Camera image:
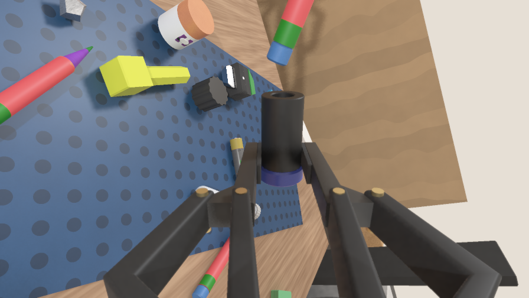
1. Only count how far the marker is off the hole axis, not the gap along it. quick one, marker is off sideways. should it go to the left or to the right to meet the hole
to the right
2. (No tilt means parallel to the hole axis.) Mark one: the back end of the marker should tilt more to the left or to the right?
left
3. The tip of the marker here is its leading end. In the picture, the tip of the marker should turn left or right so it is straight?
right
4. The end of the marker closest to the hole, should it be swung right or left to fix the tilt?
It should be swung right.
